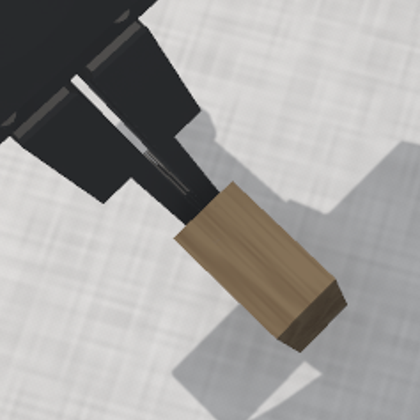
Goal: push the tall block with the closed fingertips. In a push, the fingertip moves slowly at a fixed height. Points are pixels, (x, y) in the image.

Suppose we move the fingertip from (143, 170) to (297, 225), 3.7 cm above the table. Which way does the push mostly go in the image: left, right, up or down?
right

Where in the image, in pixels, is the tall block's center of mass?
(269, 275)

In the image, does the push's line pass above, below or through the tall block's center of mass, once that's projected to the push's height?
Above it

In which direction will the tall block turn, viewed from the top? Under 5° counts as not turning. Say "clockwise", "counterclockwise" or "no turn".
clockwise
